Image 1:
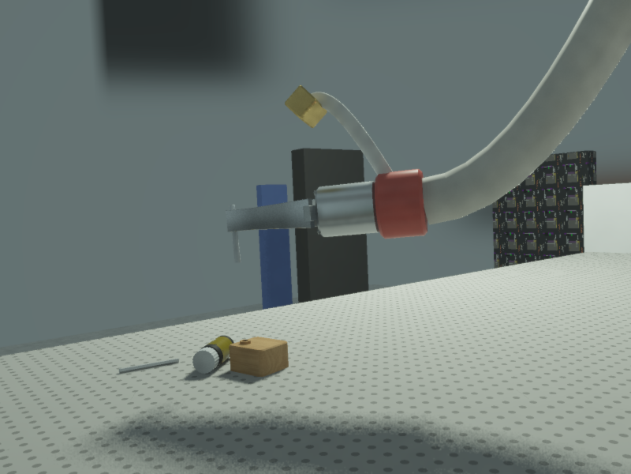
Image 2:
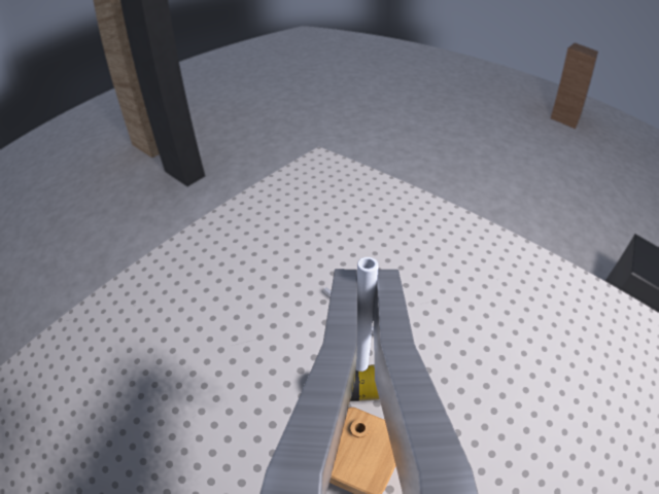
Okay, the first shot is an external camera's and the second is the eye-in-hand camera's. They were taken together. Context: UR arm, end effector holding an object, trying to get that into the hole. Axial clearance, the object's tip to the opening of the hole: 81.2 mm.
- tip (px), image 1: (237, 262)
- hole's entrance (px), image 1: (245, 340)
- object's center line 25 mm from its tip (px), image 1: (235, 237)
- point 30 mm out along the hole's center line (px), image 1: (243, 311)
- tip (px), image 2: (360, 365)
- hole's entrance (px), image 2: (360, 427)
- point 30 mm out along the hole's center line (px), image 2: (362, 411)
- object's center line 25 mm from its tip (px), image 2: (363, 330)
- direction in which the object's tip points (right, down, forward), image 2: [0.03, 0.75, 0.66]
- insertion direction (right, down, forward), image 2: [0.03, 0.72, 0.70]
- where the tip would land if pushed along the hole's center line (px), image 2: (354, 424)
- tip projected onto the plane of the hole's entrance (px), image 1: (242, 341)
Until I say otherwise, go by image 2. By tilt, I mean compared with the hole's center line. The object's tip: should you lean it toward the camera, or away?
away
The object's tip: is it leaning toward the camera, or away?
toward
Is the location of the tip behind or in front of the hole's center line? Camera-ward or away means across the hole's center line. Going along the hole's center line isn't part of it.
behind
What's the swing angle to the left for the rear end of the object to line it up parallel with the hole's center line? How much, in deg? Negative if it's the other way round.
-0.6
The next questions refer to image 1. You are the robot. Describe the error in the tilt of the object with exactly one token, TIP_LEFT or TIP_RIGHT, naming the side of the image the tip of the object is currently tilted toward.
TIP_RIGHT
